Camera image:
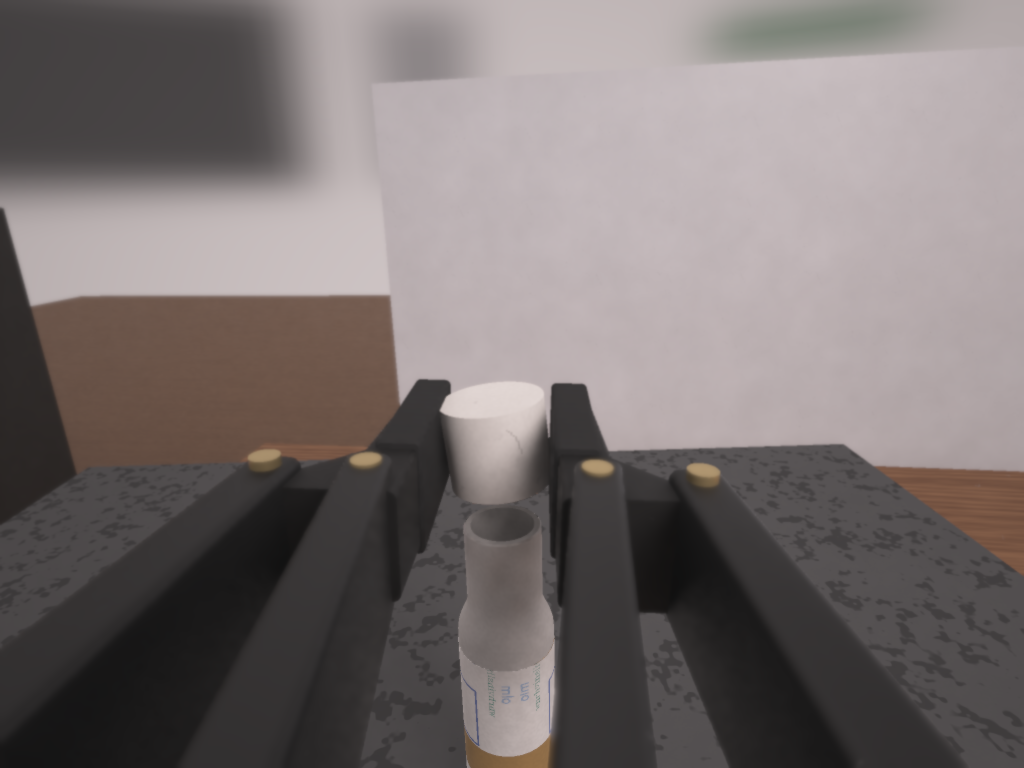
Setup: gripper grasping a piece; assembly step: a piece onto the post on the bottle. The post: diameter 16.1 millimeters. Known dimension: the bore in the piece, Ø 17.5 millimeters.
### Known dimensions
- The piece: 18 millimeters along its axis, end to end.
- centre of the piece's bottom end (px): (502, 480)
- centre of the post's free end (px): (502, 523)
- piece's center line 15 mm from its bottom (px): (493, 413)
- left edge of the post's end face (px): (463, 525)
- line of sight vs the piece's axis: 63.5 deg
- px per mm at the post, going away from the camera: 2.6
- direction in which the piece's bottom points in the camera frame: [0.12, 0.95, 0.30]
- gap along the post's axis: 7.3 mm
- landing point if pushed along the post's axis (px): (503, 510)
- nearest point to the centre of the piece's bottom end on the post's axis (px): (501, 492)

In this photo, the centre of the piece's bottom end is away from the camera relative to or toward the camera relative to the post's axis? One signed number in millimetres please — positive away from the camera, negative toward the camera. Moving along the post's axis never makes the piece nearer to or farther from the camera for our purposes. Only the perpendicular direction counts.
5.2

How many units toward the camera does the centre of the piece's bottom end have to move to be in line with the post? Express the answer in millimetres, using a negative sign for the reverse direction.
5.2
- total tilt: 5.4 deg
